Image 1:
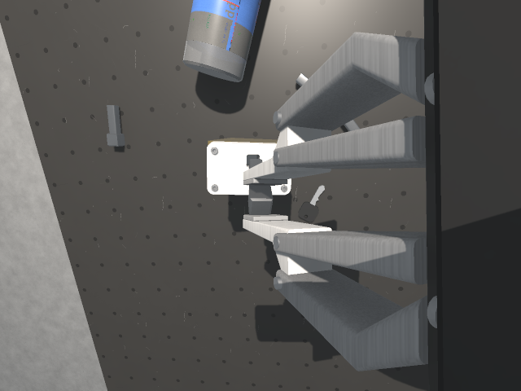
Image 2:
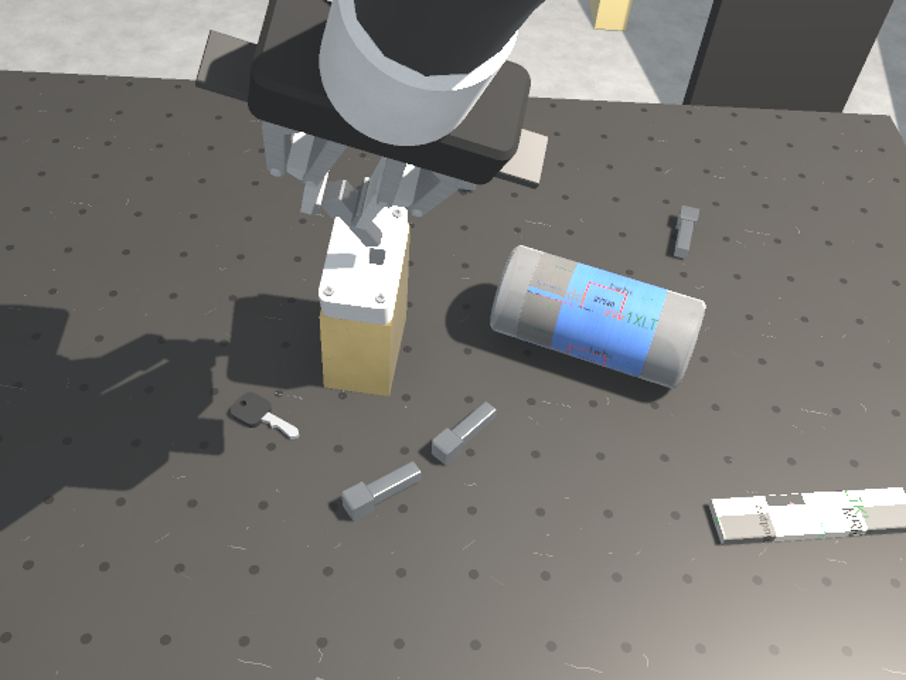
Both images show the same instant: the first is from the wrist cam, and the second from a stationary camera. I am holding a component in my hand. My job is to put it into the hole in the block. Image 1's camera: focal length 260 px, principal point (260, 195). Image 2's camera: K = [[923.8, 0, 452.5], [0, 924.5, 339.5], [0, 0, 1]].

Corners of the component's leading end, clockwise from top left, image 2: (368, 233), (383, 231), (380, 246), (365, 248)
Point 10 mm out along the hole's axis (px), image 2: (375, 246)
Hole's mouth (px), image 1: (253, 160)

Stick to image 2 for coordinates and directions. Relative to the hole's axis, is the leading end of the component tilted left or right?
Right

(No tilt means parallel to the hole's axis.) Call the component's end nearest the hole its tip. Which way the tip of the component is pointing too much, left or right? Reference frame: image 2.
It points too much to the right.
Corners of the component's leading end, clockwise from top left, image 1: (249, 158), (262, 158), (261, 169), (248, 169)
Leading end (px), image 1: (255, 164)

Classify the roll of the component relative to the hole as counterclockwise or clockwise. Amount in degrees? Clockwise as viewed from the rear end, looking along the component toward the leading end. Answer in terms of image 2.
Counterclockwise, 0.2 deg
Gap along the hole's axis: 16.4 mm
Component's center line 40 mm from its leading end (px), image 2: (334, 194)
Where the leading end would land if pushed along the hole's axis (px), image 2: (375, 256)
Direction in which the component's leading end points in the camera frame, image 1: [-0.09, -0.65, 0.76]
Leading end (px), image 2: (374, 239)
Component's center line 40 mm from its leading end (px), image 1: (260, 204)
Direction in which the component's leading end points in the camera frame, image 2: [0.40, 0.45, 0.80]
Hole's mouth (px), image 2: (376, 256)

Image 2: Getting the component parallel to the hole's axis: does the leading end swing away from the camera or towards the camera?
Away

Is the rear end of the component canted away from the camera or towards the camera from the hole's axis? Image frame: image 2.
Away
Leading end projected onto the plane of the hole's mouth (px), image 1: (252, 161)
